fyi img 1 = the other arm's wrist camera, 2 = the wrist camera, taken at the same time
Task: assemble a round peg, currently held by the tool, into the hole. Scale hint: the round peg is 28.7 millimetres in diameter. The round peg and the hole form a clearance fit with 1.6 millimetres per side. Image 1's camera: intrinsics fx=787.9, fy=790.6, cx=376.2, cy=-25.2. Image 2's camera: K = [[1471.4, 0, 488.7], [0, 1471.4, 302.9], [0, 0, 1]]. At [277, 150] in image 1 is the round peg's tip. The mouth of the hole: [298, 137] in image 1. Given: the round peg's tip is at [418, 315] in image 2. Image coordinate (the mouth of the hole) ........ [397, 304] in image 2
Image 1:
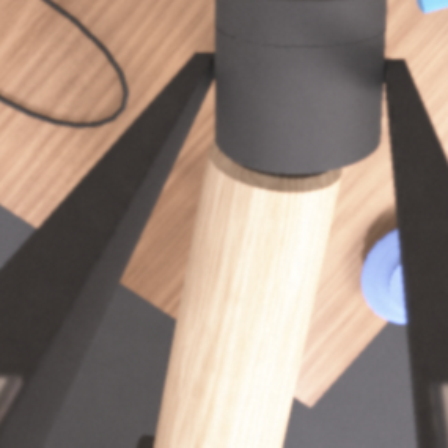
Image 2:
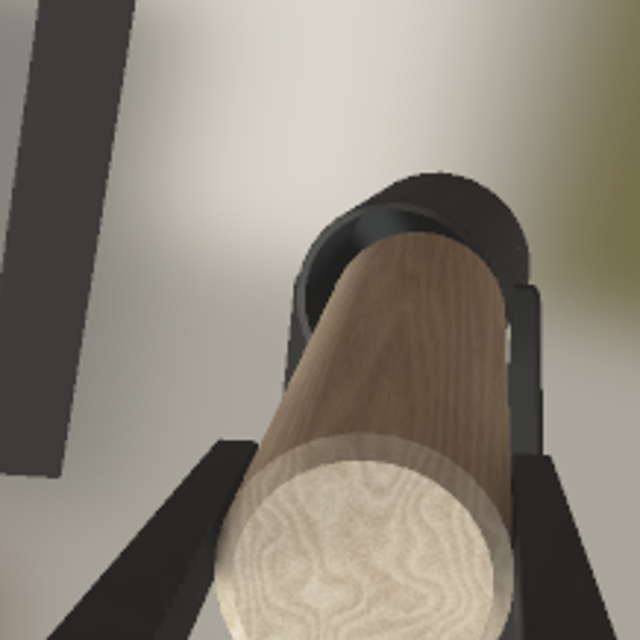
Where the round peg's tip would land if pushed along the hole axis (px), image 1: [278, 138]
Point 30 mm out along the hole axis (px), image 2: [349, 350]
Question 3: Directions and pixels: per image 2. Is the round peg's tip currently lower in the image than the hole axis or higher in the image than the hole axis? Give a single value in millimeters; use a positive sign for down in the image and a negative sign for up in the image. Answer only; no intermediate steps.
1.1
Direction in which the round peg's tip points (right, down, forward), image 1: [0.21, -0.96, -0.20]
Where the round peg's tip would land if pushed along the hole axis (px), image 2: [422, 311]
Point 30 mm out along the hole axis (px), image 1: [295, 265]
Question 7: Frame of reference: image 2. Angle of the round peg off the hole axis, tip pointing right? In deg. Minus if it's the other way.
-10
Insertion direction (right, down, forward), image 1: [0.04, -0.98, -0.20]
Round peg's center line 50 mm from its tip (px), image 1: [236, 354]
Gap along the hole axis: 2.7 mm
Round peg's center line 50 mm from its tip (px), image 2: [399, 406]
